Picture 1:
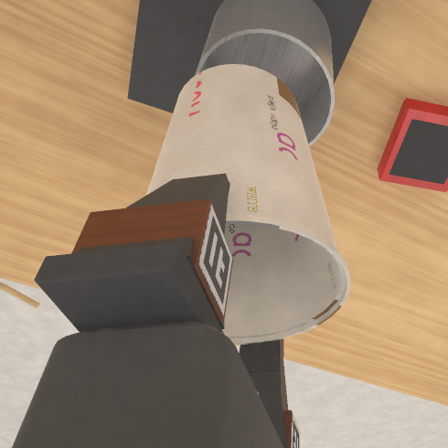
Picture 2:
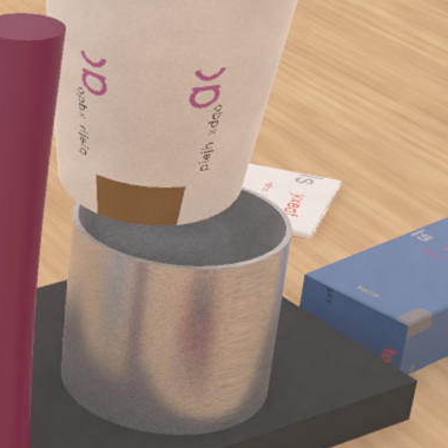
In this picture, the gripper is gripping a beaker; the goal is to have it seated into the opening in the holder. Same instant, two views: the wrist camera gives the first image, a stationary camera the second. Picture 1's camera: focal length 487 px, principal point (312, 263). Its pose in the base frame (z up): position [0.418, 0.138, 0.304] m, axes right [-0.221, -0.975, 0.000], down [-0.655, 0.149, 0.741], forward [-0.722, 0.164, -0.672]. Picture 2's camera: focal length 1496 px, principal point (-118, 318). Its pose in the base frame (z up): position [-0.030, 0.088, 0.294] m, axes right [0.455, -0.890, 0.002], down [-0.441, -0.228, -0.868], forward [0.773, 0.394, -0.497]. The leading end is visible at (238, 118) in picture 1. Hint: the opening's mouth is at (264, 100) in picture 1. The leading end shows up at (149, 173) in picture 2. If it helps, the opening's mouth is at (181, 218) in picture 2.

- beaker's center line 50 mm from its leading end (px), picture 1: (237, 215)
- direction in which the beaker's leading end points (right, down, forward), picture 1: [-0.08, -0.82, 0.57]
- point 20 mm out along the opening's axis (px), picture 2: (189, 148)
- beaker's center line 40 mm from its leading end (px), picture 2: (164, 36)
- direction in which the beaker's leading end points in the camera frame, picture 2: [0.02, 0.78, 0.62]
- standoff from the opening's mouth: 0.0107 m
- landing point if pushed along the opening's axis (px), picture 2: (146, 210)
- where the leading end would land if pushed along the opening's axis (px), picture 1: (241, 104)

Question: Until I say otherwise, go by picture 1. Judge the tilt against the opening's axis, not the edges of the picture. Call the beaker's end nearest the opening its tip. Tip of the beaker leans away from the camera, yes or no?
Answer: No

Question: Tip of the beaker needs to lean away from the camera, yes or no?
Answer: Yes

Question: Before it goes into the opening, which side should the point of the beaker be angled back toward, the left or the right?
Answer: It should be angled back toward the right.

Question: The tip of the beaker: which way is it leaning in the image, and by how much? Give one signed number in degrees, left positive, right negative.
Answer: 6°

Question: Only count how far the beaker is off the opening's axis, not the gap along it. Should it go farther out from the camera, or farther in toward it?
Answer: Farther in toward the camera, 3.9 mm.

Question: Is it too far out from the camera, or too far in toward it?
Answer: Too far out from the camera, 3.9 mm.

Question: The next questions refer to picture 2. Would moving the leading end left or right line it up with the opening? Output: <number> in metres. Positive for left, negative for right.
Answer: -0.0093
